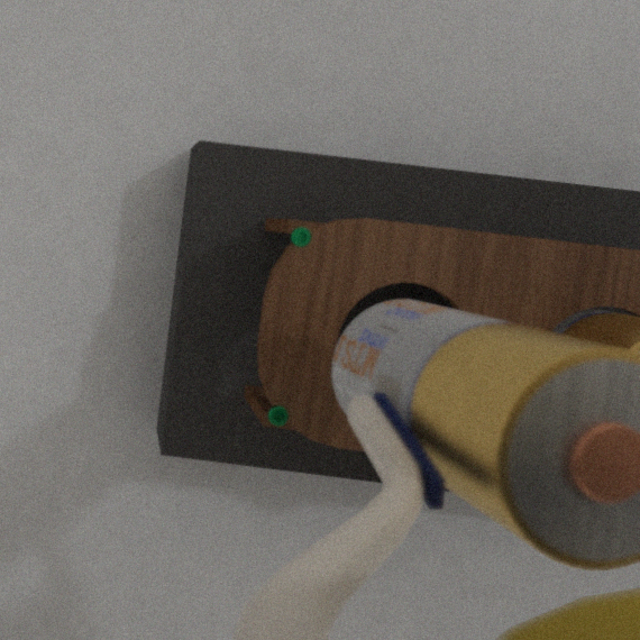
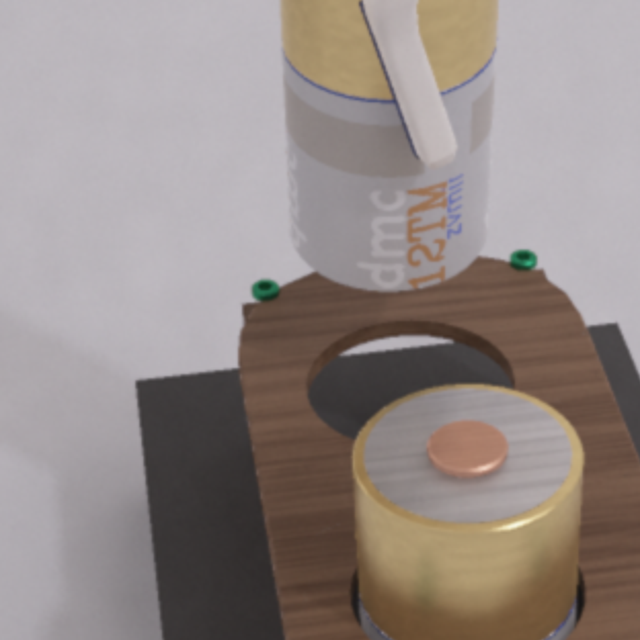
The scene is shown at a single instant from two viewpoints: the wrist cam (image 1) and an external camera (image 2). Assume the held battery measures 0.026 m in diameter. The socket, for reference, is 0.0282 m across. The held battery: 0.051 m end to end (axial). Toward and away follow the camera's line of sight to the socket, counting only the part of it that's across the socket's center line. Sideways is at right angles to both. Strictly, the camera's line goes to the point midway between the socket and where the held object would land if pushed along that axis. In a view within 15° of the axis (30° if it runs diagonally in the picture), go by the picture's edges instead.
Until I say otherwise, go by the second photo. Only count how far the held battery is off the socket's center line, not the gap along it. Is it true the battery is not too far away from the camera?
No
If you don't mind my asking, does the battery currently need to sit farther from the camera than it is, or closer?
closer
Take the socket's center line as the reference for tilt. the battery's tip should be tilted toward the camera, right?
yes
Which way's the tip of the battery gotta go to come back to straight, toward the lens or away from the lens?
Toward
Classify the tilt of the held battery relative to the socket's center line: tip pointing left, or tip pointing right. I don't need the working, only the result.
left
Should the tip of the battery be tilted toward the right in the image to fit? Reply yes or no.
yes
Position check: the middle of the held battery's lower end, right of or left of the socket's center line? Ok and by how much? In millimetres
left, 2 mm
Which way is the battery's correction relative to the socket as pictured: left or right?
Right
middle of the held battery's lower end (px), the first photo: (400,369)
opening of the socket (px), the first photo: (405,349)
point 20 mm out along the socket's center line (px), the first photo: (447,370)
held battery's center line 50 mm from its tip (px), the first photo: (605,460)
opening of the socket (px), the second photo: (410,382)
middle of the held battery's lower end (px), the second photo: (388,229)
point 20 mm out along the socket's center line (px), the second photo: (407,259)
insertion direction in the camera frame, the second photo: [0.04, 0.74, 0.67]
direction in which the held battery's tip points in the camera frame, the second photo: [0.01, 0.68, 0.74]
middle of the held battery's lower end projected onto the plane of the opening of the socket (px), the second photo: (392,347)
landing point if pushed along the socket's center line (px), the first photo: (365,350)
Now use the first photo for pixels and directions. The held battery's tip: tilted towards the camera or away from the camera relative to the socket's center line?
towards
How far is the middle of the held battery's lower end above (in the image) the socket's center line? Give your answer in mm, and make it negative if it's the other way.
-4
